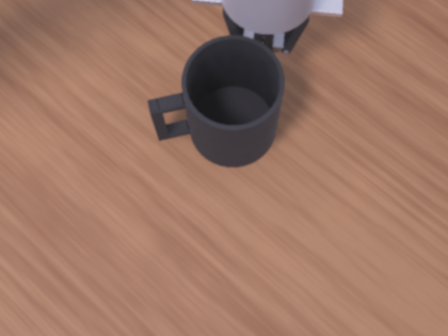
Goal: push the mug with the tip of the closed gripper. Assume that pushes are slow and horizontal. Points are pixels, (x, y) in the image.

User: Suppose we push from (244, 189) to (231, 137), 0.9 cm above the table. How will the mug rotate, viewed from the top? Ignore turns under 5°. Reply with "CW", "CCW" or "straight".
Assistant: straight
